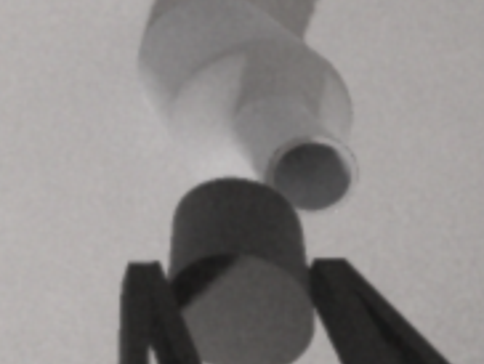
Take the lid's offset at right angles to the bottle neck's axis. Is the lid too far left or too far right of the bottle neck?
left

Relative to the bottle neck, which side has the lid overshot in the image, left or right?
Left

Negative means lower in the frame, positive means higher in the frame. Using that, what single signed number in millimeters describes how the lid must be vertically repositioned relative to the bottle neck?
+6.8 mm

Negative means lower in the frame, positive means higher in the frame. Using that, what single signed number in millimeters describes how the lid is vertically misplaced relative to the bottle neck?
-6.8 mm

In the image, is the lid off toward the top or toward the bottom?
Bottom

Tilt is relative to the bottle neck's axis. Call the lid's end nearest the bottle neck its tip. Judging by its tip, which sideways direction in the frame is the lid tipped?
Right

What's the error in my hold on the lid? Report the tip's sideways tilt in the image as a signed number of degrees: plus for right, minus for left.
14°

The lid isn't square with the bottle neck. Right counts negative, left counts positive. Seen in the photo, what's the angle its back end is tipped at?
14°

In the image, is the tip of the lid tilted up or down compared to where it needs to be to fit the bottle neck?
up

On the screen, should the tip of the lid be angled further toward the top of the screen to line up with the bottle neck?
No

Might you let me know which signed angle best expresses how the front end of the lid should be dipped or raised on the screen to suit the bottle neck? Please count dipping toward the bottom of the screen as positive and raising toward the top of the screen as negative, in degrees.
+5°
